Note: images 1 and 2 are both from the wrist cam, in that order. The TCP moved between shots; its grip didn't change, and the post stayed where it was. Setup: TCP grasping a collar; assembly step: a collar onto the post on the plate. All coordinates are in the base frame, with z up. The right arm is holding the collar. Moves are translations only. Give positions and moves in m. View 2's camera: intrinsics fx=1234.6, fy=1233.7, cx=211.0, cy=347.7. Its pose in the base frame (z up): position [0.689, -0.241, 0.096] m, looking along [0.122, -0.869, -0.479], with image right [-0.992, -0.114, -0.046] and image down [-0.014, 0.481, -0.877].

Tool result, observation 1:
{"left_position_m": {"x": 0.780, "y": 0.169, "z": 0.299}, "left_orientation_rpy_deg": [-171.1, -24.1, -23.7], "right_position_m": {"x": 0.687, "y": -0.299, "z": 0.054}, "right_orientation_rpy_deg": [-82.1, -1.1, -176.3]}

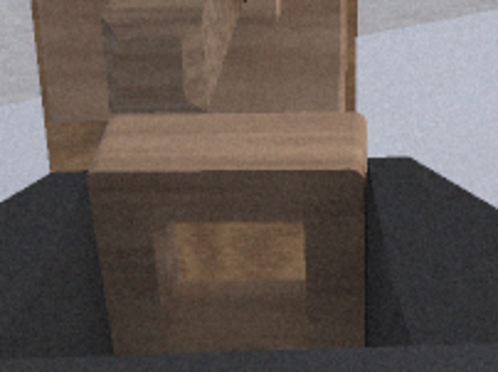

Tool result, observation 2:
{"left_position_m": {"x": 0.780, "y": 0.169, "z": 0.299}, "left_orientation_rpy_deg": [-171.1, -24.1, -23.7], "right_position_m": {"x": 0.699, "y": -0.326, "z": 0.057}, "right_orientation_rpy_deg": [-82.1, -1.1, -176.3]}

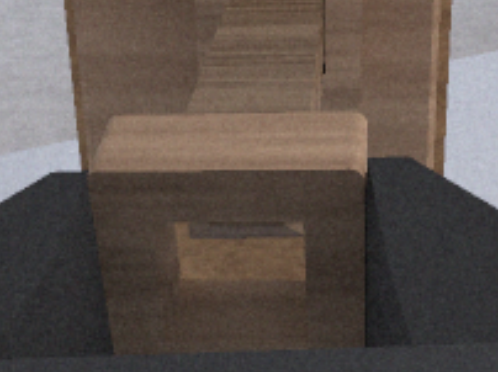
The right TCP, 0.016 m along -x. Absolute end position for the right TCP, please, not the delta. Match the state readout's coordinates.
{"x": 0.683, "y": -0.326, "z": 0.057}
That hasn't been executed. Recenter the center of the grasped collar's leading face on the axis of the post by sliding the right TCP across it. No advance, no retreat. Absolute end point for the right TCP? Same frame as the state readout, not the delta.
{"x": 0.699, "y": -0.326, "z": 0.058}
